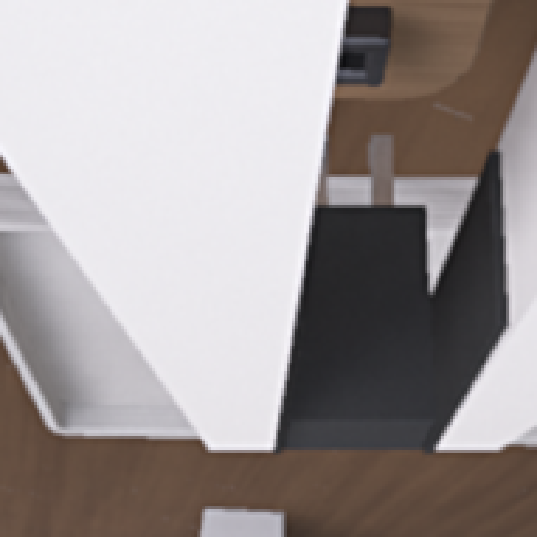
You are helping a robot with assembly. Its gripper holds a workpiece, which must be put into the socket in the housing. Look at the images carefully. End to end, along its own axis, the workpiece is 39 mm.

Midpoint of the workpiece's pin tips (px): (348, 140)
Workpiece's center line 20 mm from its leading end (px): (352, 286)
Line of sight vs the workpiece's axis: 55.8 degrees
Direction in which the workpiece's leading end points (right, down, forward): [0.00, -0.97, 0.24]
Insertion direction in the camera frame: [0.04, -0.97, 0.24]
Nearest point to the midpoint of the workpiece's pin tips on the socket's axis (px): (316, 89)
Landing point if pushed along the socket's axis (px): (348, 116)
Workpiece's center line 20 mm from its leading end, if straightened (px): (345, 287)
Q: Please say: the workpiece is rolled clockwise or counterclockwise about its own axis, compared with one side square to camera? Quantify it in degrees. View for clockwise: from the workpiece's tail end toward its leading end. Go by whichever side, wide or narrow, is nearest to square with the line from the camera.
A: 7.0 degrees clockwise
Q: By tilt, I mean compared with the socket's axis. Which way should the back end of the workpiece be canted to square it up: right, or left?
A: It should be canted left.
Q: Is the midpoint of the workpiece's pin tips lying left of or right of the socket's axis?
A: Right
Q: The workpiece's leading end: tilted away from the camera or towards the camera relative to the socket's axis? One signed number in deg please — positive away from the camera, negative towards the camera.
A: 0.0
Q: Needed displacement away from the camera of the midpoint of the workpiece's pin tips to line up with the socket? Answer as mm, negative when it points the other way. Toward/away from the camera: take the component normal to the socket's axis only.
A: -10
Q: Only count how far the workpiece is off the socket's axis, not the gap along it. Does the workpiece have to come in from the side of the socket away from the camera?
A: Yes
